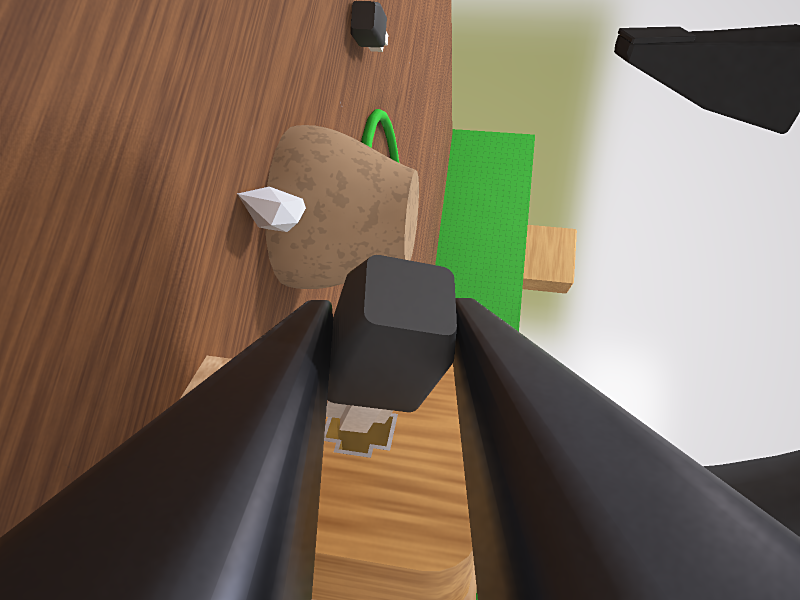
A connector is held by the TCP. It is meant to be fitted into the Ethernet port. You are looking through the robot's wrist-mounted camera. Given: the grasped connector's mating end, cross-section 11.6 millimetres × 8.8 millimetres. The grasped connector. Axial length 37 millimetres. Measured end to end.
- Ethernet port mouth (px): (359, 427)
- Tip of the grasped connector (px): (354, 403)
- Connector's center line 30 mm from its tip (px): (396, 322)
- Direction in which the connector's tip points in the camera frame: [-0.26, 0.54, 0.80]
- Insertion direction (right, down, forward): [0.00, 0.77, 0.64]
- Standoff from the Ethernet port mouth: 10 mm
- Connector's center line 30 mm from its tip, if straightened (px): (344, 274)
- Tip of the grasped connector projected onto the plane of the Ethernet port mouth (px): (357, 437)
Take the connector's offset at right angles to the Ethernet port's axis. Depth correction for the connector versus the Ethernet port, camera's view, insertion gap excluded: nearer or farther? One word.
farther
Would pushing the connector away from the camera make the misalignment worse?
No
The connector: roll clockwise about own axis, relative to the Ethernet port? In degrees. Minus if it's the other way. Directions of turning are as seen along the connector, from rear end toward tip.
-11.0
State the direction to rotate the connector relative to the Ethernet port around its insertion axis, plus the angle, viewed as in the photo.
clockwise, 11.0°
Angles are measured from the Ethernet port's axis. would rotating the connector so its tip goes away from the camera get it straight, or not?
no
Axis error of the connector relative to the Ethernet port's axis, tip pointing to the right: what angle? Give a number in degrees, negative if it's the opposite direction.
-13.2
